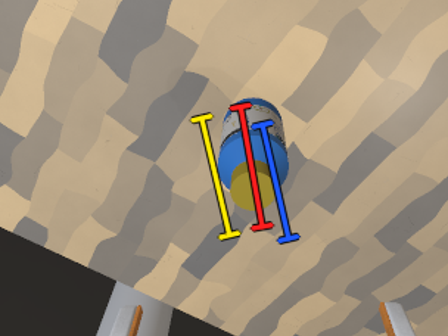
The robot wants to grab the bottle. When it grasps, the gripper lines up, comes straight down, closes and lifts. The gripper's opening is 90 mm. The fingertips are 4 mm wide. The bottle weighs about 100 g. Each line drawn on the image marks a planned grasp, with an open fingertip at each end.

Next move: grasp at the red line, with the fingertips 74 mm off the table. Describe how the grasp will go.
It's held firmly, and lifts cleanly.
